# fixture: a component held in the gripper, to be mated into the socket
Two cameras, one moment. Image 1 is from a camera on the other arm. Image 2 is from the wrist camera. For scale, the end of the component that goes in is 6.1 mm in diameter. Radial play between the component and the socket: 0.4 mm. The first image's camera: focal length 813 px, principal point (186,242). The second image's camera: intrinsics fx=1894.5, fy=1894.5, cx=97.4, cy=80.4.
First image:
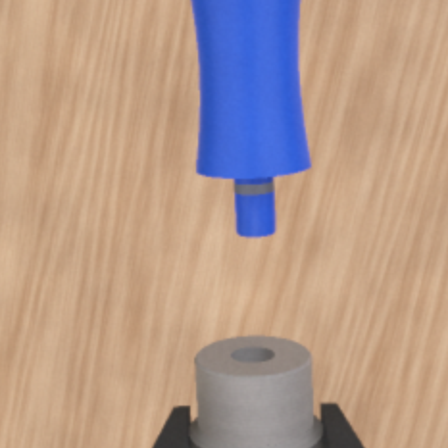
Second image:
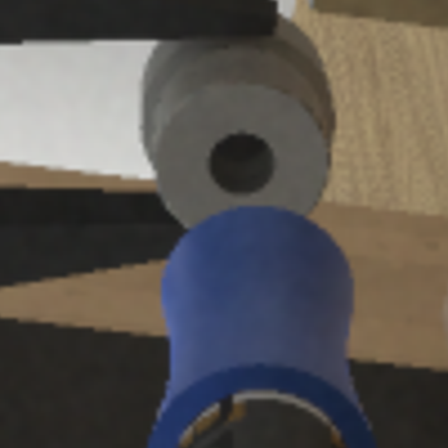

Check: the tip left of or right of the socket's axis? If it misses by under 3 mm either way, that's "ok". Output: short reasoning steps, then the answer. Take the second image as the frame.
Tip at (256,250), socket at (241,164)
Gap along the axis ≈ 19.4 mm
Pushed straight in, it lands at (248,174)
Its miss has a component of 5.0 px right
Scale that way ≈ 9.67 px/mm
Offset = 5.0 / 9.67 = 0.5 mm
=> ok
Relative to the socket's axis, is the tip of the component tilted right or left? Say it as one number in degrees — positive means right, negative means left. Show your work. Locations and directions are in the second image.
Tip at (256,250)
30 mm back along its center line: (260,401)
If it were straight, that would be at (273,404)
The difference has a component of 12.4 px left
At about 12.67 px/mm, that's 12.4 / 12.67 = 1.0 mm
Its back end leans asin(1.0 / 30) = 2° that way, so its tip points right
=> 2
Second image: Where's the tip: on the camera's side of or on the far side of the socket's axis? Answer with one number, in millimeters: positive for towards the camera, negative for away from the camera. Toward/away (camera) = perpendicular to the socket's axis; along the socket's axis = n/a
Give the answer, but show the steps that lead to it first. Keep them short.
The second image: tip at (256,250), socket at (241,164)
The first image: tip at (256,232), socket at (252,354)
Let g be the gap along the axis, d the offset away from the second image's camera, and s the offset to the right in the second image
s ≈ 0.5 mm
In the second image it looks 8.2 mm out along the axis: 0.36 g + 0.93 d = 8.2
In the first image it looks 18.4 mm out along the axis: 0.93 g + 0.03 d + 0.35 s = 18.4
Solving: g = 19.6 mm, d = 1.2 mm
=> -1.2
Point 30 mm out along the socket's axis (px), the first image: (246,164)
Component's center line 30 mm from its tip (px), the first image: (247,29)
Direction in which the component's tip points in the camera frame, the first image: [0.06, 0.97, 0.25]
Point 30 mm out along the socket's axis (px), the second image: (254,287)
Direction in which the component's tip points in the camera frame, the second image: [0.07, -0.31, 0.95]
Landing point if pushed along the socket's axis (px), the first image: (260,353)
